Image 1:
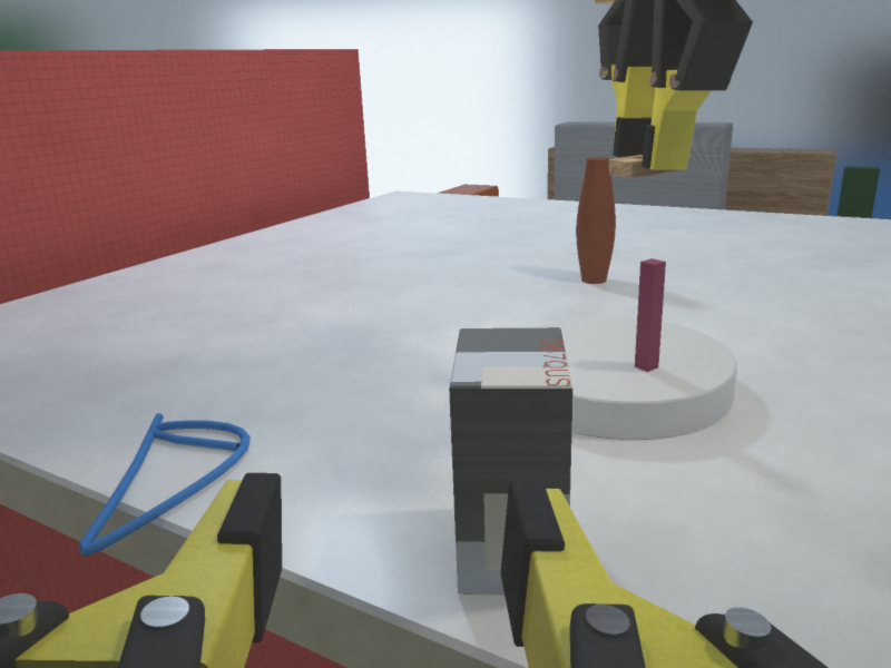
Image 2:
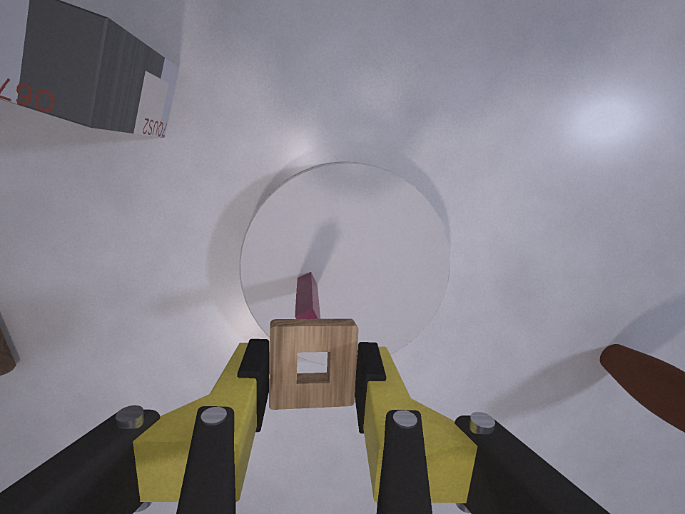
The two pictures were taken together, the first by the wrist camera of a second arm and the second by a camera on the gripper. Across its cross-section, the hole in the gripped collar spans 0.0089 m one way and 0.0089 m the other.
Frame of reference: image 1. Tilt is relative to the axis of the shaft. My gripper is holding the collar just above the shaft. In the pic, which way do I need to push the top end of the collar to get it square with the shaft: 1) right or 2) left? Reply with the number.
1
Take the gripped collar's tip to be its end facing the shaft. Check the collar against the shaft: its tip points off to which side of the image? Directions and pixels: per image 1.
Right
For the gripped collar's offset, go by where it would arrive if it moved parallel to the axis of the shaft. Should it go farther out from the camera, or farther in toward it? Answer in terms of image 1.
Farther out from the camera, 1.7 mm.
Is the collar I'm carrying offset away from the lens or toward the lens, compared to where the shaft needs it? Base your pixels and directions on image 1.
It's offset toward the lens.
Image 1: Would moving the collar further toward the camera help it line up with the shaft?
No
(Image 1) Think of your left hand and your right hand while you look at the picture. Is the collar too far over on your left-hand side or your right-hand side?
It's too far over on the left-hand side.
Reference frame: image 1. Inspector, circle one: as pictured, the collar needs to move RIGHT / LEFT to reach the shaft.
Right
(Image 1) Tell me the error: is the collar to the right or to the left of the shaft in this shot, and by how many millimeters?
To the left, 4.8 millimeters
